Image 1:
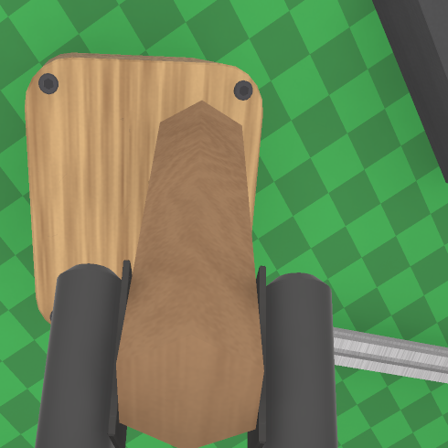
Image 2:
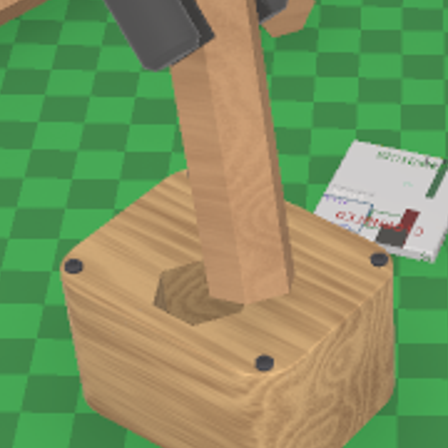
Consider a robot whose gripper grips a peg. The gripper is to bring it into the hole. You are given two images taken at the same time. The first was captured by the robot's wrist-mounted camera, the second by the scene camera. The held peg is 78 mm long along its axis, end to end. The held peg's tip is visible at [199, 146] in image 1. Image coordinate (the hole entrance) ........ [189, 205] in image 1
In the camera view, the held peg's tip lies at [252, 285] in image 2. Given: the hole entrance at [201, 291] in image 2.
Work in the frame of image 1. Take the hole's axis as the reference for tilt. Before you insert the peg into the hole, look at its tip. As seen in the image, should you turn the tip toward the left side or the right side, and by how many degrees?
The left side, 10.9 degrees
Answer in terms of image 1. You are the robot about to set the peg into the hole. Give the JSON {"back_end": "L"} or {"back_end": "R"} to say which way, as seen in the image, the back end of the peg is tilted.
{"back_end": "L"}
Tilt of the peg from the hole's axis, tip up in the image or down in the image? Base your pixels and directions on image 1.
up
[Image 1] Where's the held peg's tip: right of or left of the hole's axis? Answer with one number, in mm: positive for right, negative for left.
0
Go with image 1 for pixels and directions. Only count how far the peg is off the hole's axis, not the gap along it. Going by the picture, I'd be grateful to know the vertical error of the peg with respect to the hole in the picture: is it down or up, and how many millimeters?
Up, 16 mm
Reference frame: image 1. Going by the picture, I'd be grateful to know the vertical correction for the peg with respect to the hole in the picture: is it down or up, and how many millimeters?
Down, 16 mm
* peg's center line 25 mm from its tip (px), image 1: [197, 199]
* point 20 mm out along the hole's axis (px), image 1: [205, 228]
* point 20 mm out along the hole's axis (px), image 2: [194, 224]
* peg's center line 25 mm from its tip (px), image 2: [236, 181]
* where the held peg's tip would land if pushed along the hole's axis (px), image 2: [255, 317]
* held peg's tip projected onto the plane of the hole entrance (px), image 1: [192, 140]
